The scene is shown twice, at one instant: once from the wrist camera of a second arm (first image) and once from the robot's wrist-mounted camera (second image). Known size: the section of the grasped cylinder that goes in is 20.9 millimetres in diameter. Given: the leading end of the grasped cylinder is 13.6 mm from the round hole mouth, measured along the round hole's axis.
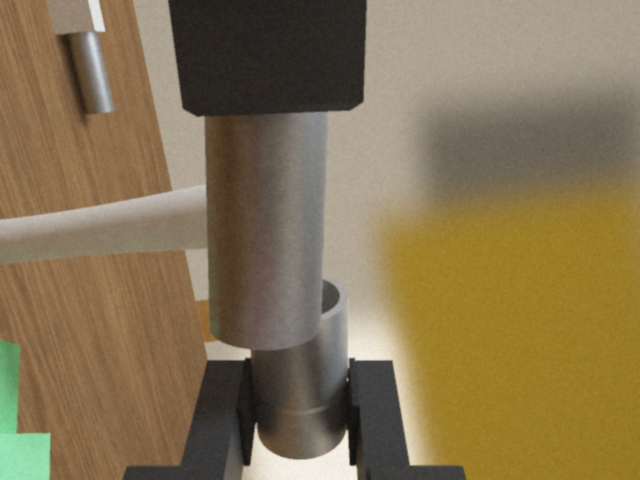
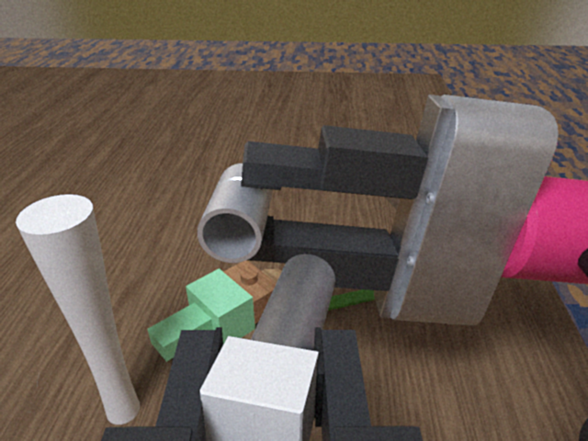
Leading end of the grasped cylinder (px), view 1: (265, 324)
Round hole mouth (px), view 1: (297, 295)
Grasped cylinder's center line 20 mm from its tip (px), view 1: (266, 221)
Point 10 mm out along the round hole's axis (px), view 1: (296, 261)
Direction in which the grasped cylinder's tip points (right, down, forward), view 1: [-0.03, 0.96, 0.26]
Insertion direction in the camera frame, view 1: [0.01, 0.91, 0.41]
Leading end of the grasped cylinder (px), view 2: (308, 277)
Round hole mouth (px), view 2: (229, 236)
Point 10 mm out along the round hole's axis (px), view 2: (224, 250)
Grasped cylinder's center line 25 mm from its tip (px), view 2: (294, 317)
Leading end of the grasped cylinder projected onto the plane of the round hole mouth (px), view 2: (310, 257)
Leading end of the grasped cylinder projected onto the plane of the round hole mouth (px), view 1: (269, 382)
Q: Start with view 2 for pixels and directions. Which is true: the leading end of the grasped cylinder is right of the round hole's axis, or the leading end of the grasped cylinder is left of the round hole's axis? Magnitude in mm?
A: 34.2 mm right
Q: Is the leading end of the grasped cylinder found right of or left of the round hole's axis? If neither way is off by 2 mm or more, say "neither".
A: Right
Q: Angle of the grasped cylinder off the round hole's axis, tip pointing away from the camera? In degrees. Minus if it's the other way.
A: 2
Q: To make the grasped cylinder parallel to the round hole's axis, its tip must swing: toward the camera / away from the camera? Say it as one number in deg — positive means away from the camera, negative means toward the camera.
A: -2
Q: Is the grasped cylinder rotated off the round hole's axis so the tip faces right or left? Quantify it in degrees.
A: 9° right
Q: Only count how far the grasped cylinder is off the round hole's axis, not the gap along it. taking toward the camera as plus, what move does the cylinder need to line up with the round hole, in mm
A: +1.9 mm
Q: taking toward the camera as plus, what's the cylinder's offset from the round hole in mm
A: -1.9 mm
